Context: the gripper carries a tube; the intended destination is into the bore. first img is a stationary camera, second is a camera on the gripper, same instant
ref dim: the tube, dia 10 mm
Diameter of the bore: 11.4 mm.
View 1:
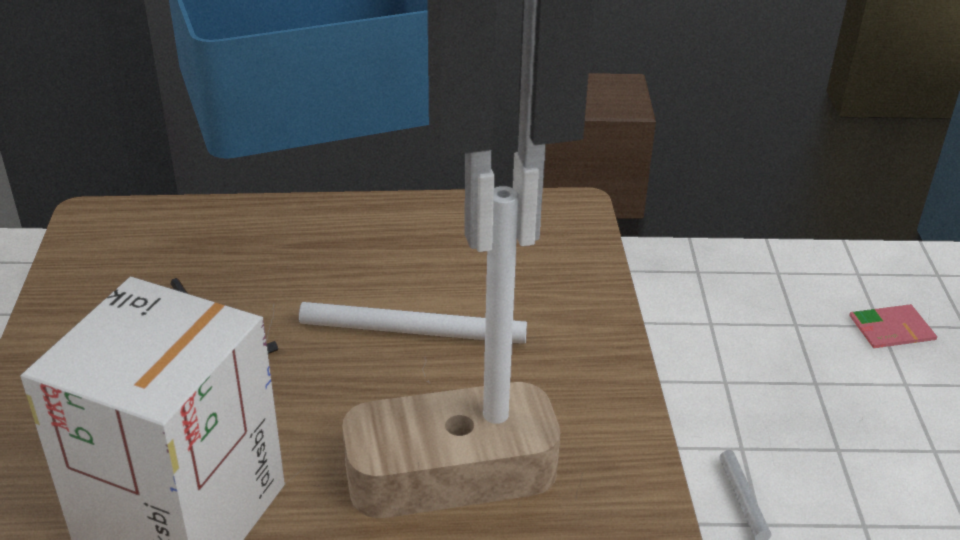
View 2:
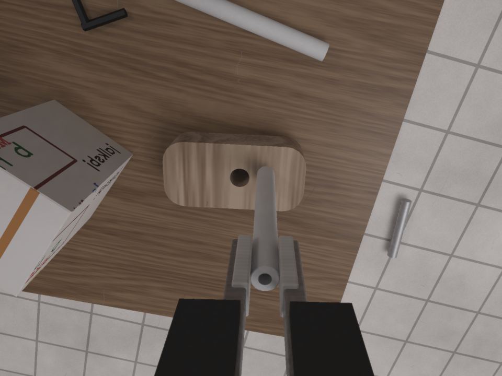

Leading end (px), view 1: (495, 414)
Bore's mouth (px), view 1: (459, 425)
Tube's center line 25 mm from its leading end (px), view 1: (497, 367)
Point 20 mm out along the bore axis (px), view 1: (459, 387)
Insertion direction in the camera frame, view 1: [-0.02, 0.79, 0.61]
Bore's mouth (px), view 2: (239, 177)
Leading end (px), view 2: (265, 174)
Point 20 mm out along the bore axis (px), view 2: (237, 190)
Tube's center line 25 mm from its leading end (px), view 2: (265, 190)
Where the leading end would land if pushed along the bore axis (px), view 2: (265, 174)
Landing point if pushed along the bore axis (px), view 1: (495, 414)

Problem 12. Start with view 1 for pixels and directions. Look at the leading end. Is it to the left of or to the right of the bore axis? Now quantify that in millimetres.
14.0 mm right

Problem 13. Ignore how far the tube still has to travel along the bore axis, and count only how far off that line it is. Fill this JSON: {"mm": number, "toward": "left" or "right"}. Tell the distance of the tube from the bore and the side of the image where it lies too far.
{"mm": 14.0, "toward": "right"}

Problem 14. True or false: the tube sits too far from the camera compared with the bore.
True
